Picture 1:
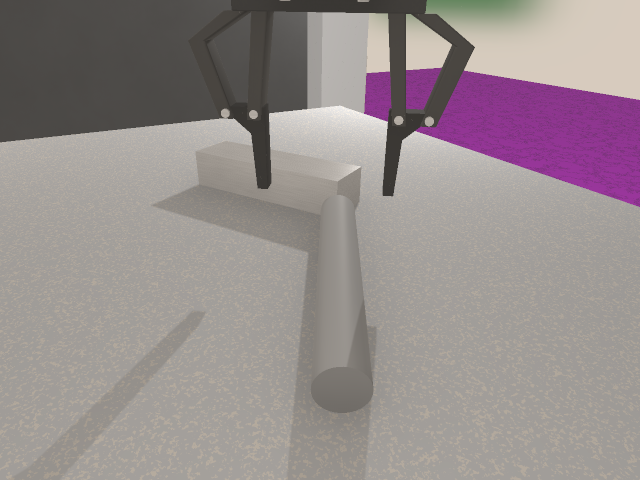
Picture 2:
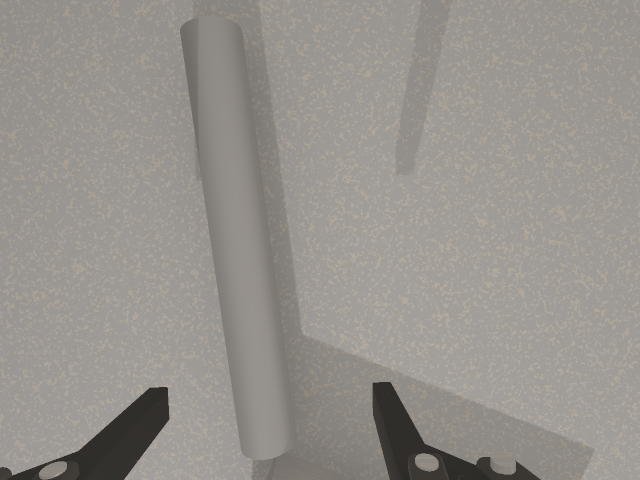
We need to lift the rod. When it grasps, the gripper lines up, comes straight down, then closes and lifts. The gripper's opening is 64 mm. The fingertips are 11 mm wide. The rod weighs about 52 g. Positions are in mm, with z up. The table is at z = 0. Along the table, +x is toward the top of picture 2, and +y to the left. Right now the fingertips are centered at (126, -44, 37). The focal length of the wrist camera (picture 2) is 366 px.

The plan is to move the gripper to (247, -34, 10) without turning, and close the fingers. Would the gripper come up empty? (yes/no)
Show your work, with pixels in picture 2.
Open fingertips: (163, 44) and (338, 39)
Their height above the table: 10 mm
Way in: clear.
The fingers overlap it by 12 mm from their tips.
Width at the pads: 21 mm
Once gripped, the pads press on it head-on.
Weight: about 52 g
Center of mass: (241, 244), 75 mm horizontally from the middle of where it's gripped
The pads can hold that.
Answer: no
